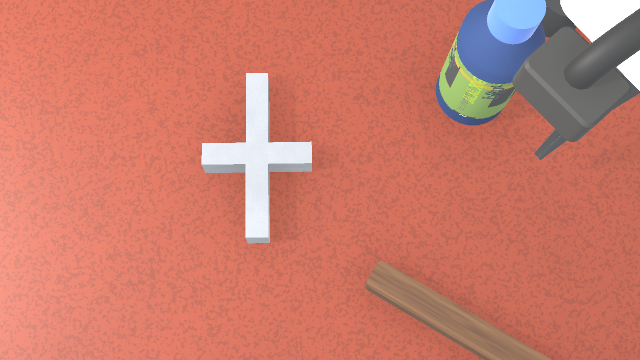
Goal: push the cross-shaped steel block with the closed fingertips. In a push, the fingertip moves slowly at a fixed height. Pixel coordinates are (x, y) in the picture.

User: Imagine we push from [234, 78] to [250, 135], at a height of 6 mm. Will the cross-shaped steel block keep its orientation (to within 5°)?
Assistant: No
